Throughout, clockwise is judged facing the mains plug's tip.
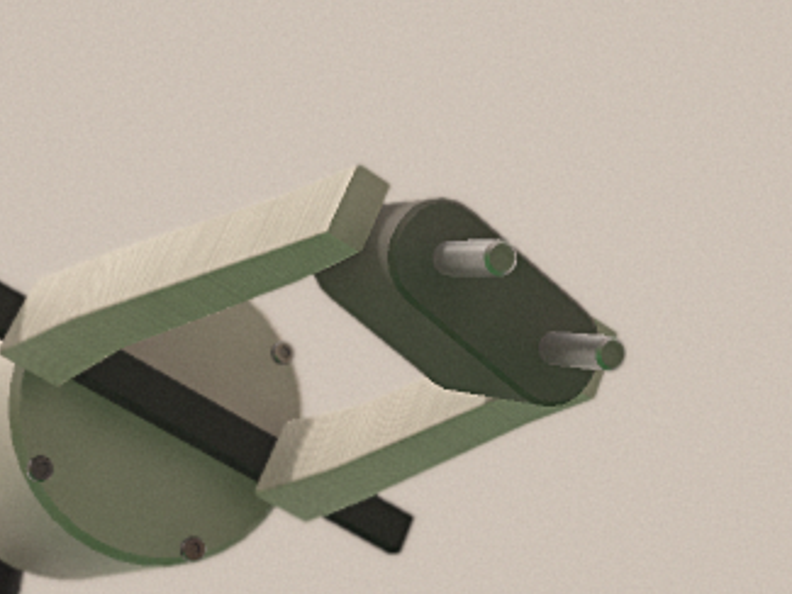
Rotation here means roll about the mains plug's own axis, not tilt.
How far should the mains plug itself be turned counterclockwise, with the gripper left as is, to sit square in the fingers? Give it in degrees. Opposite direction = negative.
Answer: 7
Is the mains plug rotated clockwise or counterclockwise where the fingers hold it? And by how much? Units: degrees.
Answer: Clockwise, 7 degrees
